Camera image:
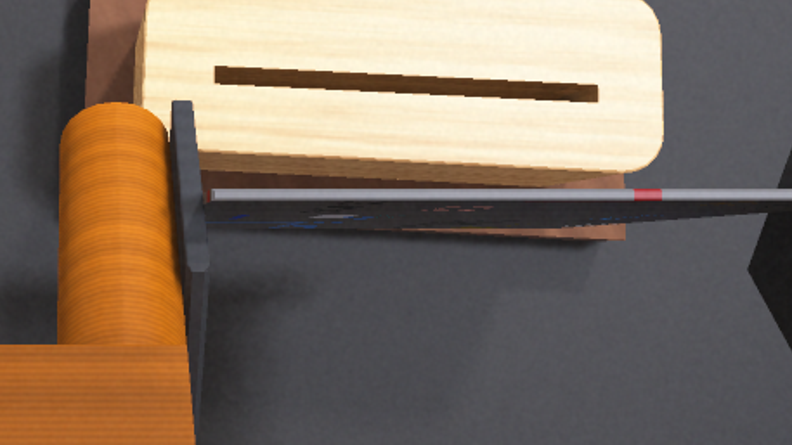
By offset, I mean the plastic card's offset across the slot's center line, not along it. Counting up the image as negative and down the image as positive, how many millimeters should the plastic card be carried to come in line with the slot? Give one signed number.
-20.5 mm
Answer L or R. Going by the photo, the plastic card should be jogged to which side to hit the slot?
R
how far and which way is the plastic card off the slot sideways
10.6 mm left
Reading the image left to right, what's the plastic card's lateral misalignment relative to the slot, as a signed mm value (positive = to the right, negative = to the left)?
-10.6 mm
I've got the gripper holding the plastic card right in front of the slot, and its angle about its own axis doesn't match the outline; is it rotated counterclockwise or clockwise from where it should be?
It's rotated 3° counterclockwise from where it should be.
